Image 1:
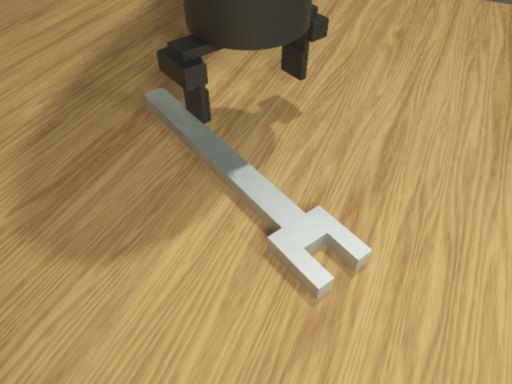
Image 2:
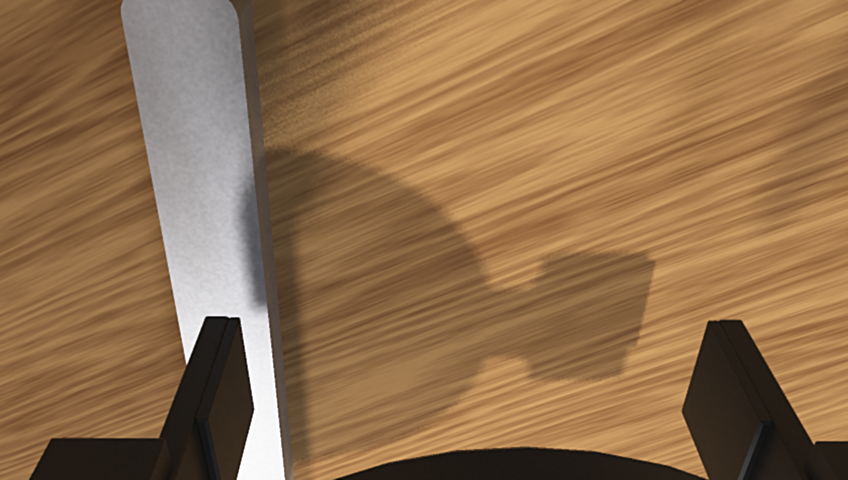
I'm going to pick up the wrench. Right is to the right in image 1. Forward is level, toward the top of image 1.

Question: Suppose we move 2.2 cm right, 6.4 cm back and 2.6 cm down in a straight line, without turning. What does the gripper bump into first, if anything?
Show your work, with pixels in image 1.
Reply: Path of the gripper's tip: (248, 93) to (284, 186)
Height above the table: 2.0 cm to -0.7 cm
After 2.8 cm, a finger hits the wrench at (203, 143).
Answer: The wrench
